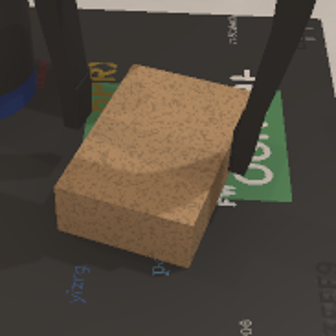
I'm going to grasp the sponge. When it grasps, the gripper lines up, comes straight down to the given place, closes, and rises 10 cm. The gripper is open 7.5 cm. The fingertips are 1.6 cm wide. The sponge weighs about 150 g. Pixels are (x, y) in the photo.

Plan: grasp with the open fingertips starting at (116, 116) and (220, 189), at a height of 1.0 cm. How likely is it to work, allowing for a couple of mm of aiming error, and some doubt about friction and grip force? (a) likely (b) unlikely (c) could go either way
b
